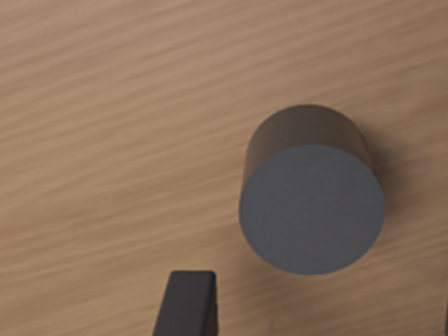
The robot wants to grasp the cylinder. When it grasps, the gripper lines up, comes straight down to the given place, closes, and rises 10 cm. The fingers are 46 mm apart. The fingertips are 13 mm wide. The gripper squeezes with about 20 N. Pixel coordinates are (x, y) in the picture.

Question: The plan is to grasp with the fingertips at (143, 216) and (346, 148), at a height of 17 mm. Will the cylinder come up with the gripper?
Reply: No
